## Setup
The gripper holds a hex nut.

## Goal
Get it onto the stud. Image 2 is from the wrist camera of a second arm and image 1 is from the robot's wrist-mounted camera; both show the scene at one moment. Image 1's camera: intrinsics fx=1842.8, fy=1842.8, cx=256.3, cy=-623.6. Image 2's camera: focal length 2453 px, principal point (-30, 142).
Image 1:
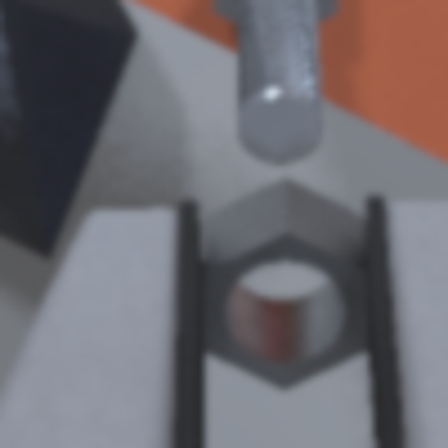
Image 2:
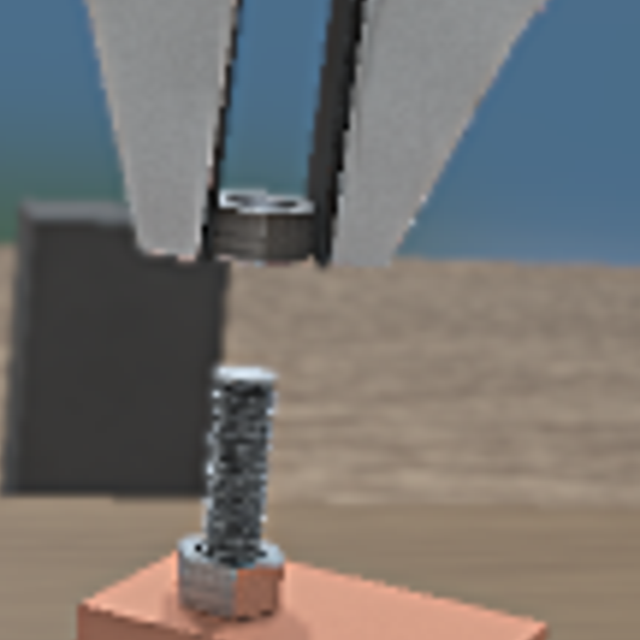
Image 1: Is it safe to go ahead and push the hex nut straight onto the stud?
Yes. It's lined up and straight, so push it straight on.
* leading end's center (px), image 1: (283, 250)
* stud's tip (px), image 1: (280, 129)
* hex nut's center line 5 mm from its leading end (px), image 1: (285, 311)
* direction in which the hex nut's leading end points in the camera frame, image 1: [-0.01, -0.25, 0.97]
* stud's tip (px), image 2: (246, 373)
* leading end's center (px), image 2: (256, 255)
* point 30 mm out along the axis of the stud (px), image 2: (273, 61)
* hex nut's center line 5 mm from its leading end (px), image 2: (261, 203)
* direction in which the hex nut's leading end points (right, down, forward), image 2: [-0.07, 0.99, 0.16]
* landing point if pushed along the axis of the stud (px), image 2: (246, 373)
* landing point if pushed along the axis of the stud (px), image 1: (280, 129)
